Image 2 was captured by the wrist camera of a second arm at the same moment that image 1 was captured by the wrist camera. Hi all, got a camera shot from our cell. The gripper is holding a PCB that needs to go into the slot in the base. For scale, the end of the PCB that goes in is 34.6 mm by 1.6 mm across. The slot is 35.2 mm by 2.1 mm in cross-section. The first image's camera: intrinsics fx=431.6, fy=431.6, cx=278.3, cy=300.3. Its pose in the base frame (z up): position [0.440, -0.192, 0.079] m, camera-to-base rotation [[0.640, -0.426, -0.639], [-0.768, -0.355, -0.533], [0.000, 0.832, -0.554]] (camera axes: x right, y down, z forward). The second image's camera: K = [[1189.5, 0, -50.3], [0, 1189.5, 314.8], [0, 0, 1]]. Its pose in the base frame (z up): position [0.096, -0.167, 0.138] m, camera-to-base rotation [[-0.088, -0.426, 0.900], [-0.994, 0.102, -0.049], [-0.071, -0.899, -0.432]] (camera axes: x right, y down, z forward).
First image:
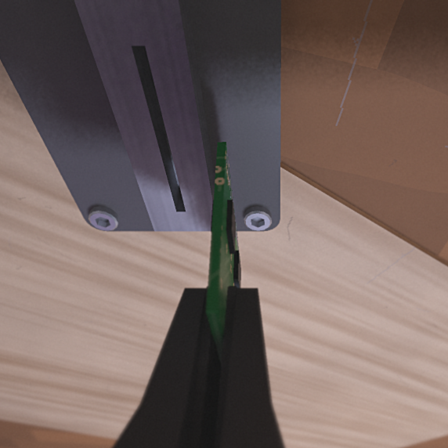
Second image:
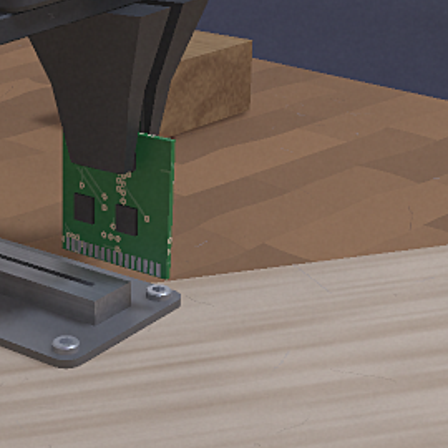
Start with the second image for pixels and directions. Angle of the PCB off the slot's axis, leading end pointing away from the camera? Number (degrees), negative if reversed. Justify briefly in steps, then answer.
If it were straight, the PCB would be seen about 67° from end-on
It's seen about 68° from end-on
Its rear end leans 68 - 67 = 1° farther from the camera, so its leading end points closer to the camera
=> -1
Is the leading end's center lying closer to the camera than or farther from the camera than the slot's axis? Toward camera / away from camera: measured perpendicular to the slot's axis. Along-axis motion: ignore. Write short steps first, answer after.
The second image: leading end at (114, 263), slot at (42, 269)
The first image: leading end at (230, 210), slot at (163, 143)
Let g be the gap along the axis, d the offset away from the second image's camera, and s the offset to the right in the second image
s ≈ 19.1 mm
In the second image it looks 0.7 mm out along the axis: 0.92 g + 0.4 d - 0.01 s = 0.7
In the first image it looks 8.7 mm out along the axis: 0.62 g - 0.7 d + 0.35 s = 8.7
Solving: g = 1.6 mm, d = -1.5 mm
=> closer
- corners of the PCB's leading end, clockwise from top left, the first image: (217, 141), (226, 141), (240, 260), (234, 260)
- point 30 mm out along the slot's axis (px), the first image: (133, 270)
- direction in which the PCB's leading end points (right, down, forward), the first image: [-0.04, -0.84, 0.55]
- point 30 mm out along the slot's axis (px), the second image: (37, 162)
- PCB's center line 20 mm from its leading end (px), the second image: (115, 191)
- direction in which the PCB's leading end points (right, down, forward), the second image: [0.04, 0.91, 0.42]
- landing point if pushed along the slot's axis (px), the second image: (114, 269)
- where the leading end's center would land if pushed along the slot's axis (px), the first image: (231, 204)
